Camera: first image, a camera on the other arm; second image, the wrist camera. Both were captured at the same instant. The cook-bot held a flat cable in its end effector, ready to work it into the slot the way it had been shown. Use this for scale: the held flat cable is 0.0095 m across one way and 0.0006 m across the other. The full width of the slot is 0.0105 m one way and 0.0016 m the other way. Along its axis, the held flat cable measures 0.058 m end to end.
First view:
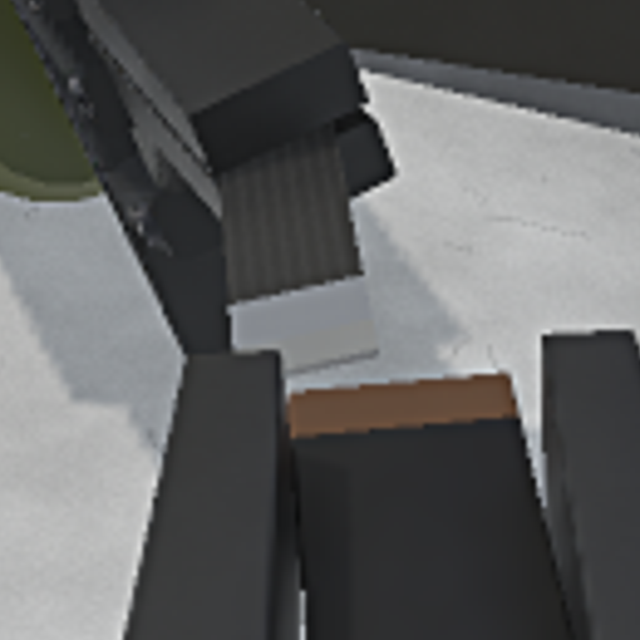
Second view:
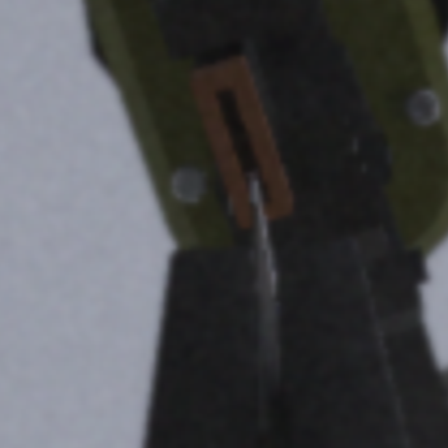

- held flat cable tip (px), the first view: (308, 369)
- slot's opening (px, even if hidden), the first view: (401, 415)
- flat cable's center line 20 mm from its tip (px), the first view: (287, 227)
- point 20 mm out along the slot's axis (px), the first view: (377, 260)
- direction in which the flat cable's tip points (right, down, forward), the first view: [0.18, 0.57, -0.80]
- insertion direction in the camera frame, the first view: [0.15, 0.58, -0.80]
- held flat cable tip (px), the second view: (262, 225)
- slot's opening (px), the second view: (242, 147)
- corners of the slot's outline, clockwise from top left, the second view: (213, 93), (231, 87), (270, 200), (253, 206)
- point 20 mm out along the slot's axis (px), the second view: (243, 199)
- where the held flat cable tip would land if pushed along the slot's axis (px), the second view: (261, 206)
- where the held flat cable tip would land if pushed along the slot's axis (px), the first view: (313, 425)
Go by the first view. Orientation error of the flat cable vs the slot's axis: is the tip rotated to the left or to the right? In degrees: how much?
2 deg right
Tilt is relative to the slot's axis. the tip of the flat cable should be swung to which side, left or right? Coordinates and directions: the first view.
left
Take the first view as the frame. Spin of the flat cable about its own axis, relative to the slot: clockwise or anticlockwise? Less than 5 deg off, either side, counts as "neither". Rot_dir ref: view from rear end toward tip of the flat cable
clockwise
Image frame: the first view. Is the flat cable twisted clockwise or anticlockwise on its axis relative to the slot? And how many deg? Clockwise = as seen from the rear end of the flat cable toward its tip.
8 deg clockwise
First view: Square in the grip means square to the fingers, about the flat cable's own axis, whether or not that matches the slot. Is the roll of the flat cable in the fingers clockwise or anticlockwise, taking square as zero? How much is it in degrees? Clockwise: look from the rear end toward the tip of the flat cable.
7 deg anticlockwise
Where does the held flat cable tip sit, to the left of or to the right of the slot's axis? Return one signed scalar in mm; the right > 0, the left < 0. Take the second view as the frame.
1
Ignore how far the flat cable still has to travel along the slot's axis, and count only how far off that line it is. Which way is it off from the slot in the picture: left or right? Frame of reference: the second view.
Right
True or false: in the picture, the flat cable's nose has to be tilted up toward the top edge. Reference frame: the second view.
False
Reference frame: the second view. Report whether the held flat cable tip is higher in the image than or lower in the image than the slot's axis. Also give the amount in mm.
5 mm lower
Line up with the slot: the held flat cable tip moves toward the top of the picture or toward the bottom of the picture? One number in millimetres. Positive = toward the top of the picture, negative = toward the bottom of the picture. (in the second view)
5
